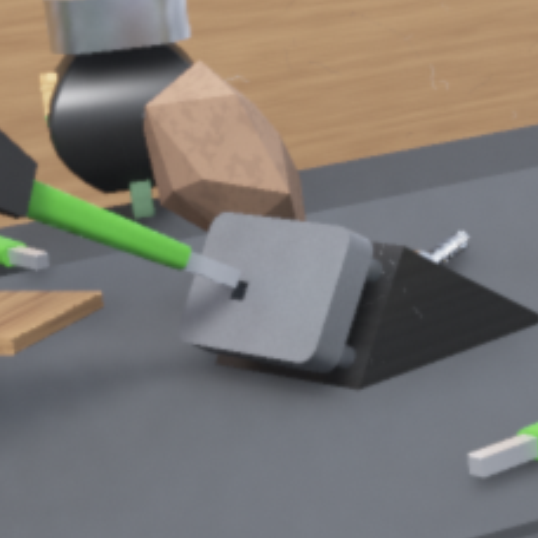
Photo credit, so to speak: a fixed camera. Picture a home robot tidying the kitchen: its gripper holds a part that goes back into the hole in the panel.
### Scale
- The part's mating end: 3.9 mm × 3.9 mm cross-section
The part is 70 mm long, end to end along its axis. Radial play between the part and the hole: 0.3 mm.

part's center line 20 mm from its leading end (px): (159, 249)
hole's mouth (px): (239, 290)

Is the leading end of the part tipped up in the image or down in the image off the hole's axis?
up

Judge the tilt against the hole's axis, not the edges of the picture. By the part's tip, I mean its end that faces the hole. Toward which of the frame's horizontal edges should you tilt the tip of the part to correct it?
Toward the bottom edge
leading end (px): (234, 278)

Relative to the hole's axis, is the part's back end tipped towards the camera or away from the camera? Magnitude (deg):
9 deg away

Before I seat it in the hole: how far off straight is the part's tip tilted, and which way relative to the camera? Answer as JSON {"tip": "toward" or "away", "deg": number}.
{"tip": "toward", "deg": 9}
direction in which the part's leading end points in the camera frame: [0.74, 0.29, 0.61]

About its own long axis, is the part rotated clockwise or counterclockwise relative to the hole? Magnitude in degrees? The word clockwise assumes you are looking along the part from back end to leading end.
Can't tell exactly from this view: somewhere between 28 deg clockwise and 19 deg counterclockwise. I'd look again from closer, or from another side.
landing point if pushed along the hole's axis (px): (242, 282)
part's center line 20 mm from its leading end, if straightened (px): (168, 248)
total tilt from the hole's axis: 10 deg
